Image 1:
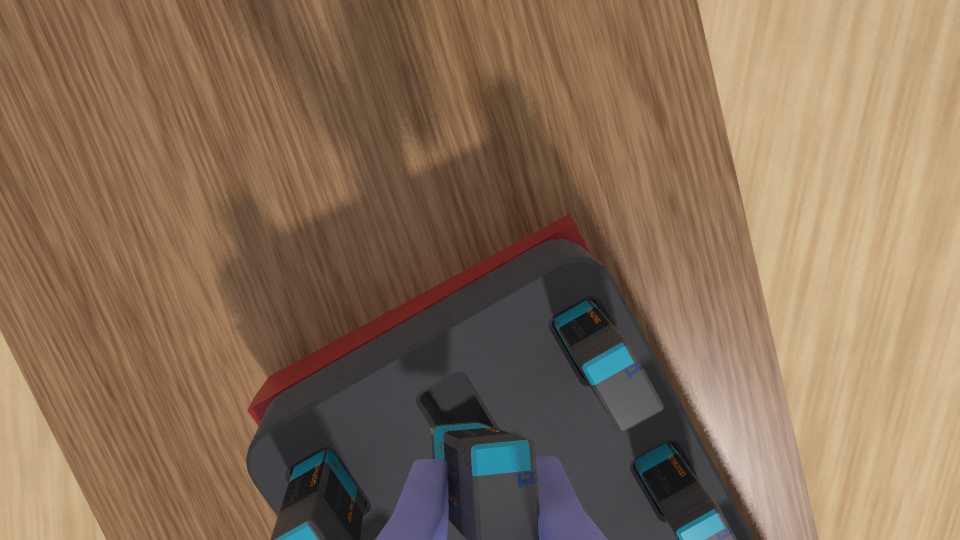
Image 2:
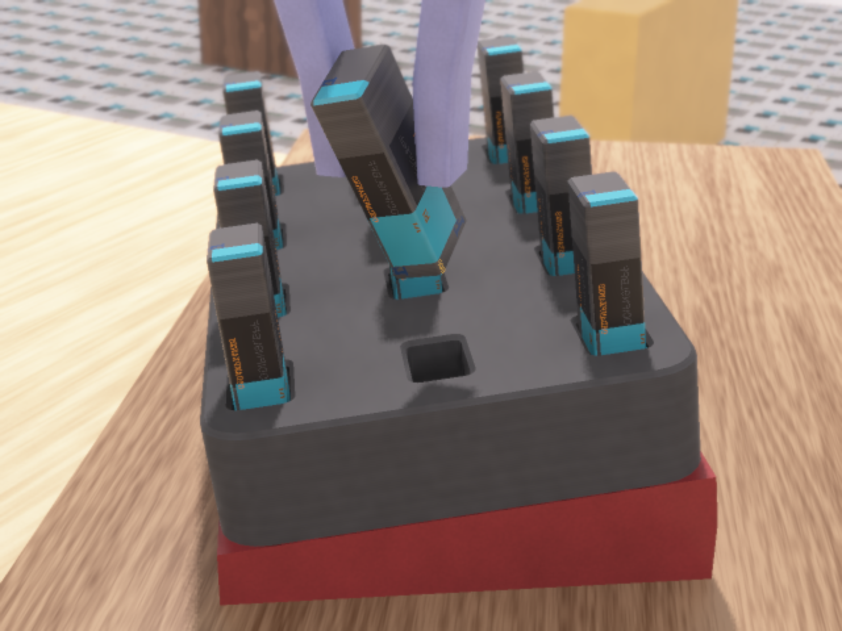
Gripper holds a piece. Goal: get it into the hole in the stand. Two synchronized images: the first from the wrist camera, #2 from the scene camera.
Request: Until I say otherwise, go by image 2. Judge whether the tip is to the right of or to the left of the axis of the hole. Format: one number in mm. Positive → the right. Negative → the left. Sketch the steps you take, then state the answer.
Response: Tip at (432, 250), hole at (437, 357)
Gap along the axis ≈ 23.7 mm
Pushed straight in, it lands at (445, 355)
Its miss has a component of 8.4 px to the right
Scale that way ≈ 4.81 px/mm
Offset = 8.4 / 4.81 = 1.7 mm
Final answer: 1.7
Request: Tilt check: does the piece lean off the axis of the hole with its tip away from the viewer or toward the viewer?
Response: Away
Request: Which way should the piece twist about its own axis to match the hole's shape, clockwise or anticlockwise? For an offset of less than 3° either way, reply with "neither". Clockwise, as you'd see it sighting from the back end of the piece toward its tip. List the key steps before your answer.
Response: Across its tip, its midline runs from (412, 252) to (453, 248)
Matched to the hole, that would run from (411, 259) to (454, 241)
So it's rolled about 29° clockwise
Final answer: Anticlockwise
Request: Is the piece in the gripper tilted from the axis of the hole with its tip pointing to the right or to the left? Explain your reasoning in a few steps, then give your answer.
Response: Tip at (432, 250)
30 mm back along its center line: (376, 130)
If it were straight, that would be at (415, 106)
The difference has a component of 41.3 px to the left
At about 5.26 px/mm, that's 41.3 / 5.26 = 7.9 mm
Its back end leans asin(7.9 / 30) = 15° that way, so its tip points to the right
Final answer: Right
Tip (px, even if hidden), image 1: (457, 464)
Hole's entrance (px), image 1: (458, 416)
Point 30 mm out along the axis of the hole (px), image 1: (466, 473)
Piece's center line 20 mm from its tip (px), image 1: (477, 477)
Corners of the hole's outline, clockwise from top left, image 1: (417, 398), (460, 373), (498, 434), (456, 458)
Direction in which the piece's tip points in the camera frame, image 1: [-0.22, 0.11, 0.97]
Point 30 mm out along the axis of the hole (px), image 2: (420, 222)
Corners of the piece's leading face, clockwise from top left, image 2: (424, 227), (464, 223), (441, 275), (399, 278)
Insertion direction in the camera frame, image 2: [0.11, 0.91, 0.41]
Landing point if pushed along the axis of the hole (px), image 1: (452, 420)
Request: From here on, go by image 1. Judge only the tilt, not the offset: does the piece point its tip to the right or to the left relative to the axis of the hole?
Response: Left
